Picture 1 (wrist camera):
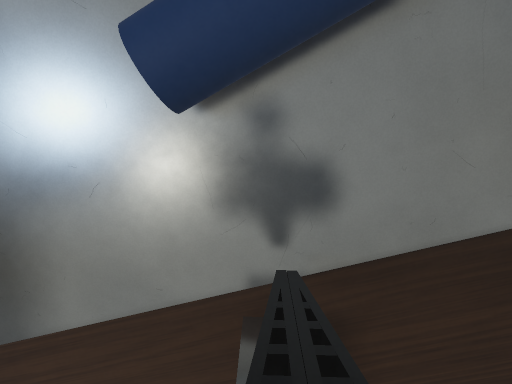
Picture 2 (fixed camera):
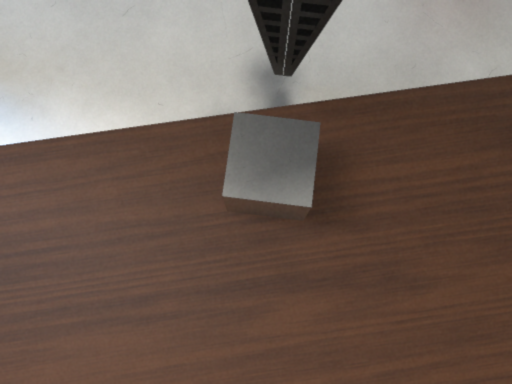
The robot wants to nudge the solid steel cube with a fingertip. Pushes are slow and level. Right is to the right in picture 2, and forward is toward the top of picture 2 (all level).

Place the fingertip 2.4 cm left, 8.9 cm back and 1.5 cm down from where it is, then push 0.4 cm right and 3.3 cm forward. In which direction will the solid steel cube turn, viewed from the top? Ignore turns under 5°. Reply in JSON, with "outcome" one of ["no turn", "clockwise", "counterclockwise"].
{"outcome": "clockwise"}
